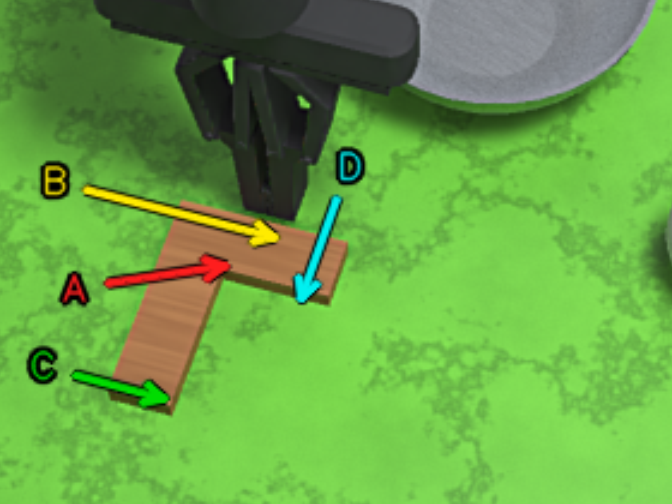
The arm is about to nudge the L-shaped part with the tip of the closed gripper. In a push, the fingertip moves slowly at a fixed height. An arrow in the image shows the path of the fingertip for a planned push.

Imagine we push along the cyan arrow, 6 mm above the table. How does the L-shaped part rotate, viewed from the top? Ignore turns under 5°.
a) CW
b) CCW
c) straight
a
